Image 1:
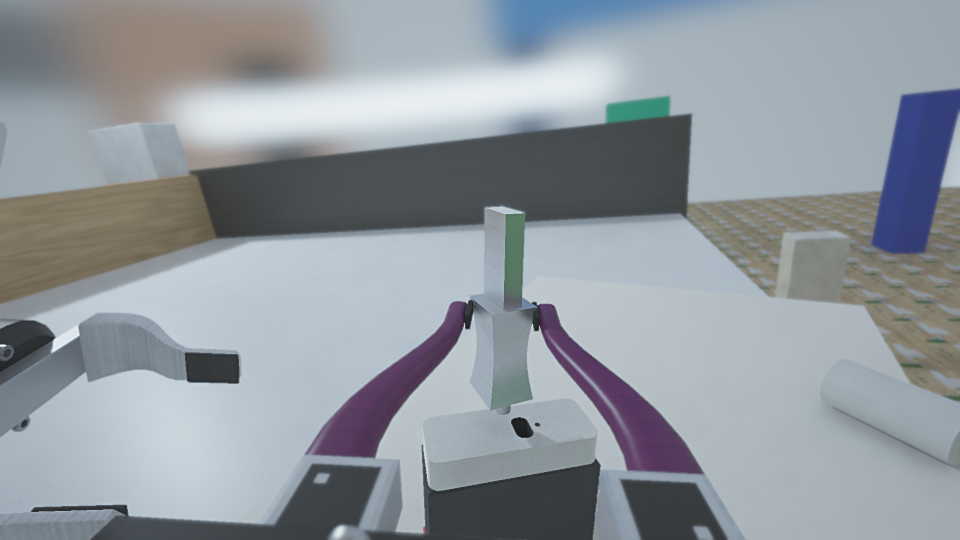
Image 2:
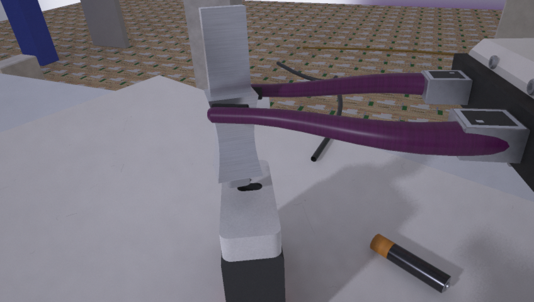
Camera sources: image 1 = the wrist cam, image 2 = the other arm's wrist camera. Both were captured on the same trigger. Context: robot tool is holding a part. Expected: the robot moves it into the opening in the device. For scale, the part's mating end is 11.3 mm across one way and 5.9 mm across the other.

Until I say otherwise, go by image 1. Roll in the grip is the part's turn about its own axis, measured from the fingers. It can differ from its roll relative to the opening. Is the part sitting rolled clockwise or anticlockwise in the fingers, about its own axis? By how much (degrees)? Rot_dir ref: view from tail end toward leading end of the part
anticlockwise, 27 degrees
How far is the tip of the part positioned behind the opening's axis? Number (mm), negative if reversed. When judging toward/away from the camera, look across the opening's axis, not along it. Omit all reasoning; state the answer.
2
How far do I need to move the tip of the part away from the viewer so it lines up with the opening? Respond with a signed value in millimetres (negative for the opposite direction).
-2
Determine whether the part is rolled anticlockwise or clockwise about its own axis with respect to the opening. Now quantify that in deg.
anticlockwise, 10 degrees
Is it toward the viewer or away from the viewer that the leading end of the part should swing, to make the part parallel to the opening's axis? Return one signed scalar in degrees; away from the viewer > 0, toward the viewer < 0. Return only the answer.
0
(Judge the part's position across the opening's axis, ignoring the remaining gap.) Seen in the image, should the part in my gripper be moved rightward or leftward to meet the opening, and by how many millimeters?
Rightward, 9 mm
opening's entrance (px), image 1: [522, 427]
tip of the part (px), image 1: [499, 406]
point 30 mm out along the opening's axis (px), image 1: [524, 358]
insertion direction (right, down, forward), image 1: [0.00, 0.96, 0.29]
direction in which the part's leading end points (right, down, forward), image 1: [0.00, 0.96, 0.29]
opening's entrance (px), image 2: [249, 186]
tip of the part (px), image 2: [238, 183]
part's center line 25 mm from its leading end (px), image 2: [233, 134]
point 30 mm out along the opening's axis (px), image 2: [245, 131]
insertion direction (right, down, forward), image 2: [0.05, 0.90, 0.44]
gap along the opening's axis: 7 mm
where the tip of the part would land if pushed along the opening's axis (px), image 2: [239, 196]
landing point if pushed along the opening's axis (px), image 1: [499, 421]
